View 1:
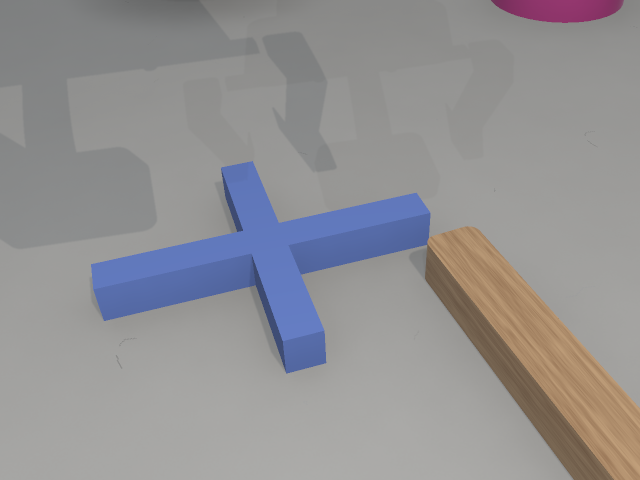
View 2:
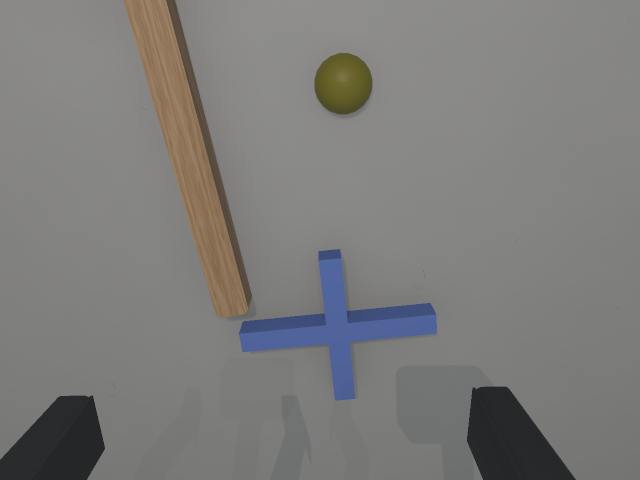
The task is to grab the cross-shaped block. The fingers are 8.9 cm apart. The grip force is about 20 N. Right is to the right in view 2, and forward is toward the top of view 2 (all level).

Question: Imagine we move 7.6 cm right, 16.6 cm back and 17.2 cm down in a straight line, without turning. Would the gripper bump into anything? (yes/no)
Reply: no
